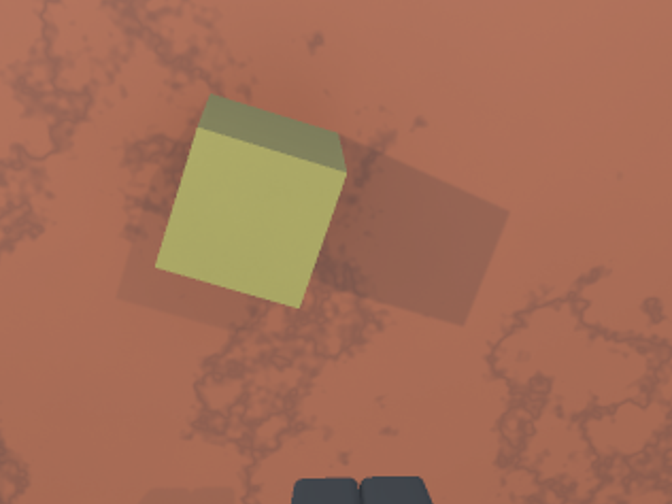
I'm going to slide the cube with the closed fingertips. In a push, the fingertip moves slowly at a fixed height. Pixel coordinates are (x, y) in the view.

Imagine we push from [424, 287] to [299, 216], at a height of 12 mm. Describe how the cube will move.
It slides along with almost no turn.
